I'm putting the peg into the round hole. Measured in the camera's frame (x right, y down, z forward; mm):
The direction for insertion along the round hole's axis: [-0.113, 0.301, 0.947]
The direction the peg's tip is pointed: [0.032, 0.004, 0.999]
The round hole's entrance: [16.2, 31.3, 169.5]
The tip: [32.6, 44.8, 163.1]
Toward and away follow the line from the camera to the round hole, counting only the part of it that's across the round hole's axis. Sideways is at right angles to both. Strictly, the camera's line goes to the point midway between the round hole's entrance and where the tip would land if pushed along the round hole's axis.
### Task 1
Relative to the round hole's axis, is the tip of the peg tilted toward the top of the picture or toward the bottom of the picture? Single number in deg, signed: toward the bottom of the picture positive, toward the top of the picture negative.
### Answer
-14

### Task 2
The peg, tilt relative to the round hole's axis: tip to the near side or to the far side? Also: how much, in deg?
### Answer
far side, 13°

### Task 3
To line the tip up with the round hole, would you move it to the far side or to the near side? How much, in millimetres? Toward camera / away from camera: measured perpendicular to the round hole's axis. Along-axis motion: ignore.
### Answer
near side, 10.7 mm

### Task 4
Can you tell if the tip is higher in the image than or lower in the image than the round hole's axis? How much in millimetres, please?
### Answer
lower, 19.0 mm
